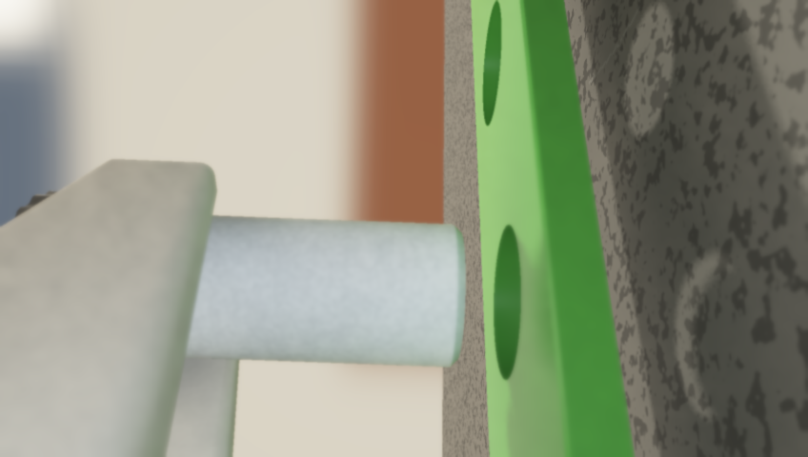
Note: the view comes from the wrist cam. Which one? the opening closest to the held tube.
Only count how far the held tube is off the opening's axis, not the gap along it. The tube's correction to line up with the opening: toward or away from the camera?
Away

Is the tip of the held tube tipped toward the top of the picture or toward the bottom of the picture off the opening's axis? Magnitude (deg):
0°

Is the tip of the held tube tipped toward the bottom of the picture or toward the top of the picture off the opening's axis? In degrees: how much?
0°

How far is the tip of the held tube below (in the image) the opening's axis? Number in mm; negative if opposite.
-0.5

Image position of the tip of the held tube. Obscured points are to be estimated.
(458, 295)

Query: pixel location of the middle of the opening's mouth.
(505, 301)

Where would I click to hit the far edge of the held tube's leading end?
(452, 295)

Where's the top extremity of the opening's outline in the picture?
(507, 224)

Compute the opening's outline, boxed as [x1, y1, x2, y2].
[493, 224, 521, 379]

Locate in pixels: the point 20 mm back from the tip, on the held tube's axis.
(306, 289)

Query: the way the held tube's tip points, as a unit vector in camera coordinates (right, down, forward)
[1.00, 0.04, 0.01]

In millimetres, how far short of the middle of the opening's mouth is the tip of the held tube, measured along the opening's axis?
6.5 mm

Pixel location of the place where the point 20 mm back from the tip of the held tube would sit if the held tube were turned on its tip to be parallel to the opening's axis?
(306, 289)

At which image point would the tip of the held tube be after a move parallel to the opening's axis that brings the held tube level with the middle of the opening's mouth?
(507, 297)
